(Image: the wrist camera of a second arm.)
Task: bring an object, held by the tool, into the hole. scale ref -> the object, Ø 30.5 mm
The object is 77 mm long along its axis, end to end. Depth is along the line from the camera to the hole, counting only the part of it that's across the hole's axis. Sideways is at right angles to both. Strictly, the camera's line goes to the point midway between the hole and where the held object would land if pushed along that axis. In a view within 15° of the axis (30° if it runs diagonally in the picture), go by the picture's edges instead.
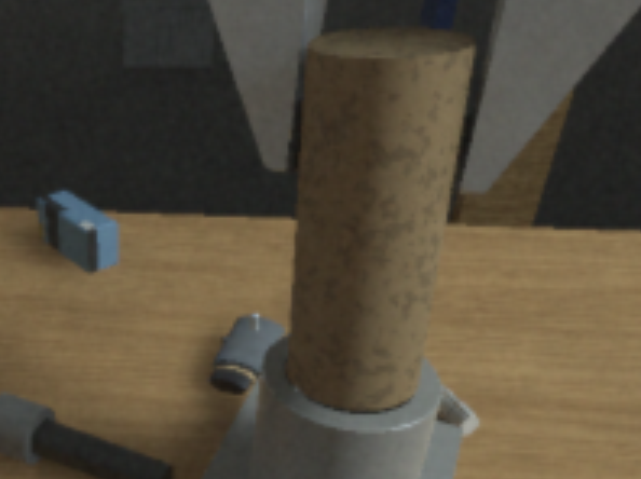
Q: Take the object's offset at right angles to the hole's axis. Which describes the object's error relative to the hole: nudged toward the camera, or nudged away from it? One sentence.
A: It's nudged toward the camera.
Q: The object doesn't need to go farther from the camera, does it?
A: Yes, it does.
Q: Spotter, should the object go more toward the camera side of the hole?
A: No
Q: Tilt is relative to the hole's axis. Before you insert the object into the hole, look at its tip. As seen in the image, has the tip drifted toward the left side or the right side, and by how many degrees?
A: The right side, 3 degrees
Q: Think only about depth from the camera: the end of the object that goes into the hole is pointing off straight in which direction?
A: Toward the camera
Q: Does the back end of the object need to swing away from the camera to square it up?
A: No
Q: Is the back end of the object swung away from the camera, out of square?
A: Yes
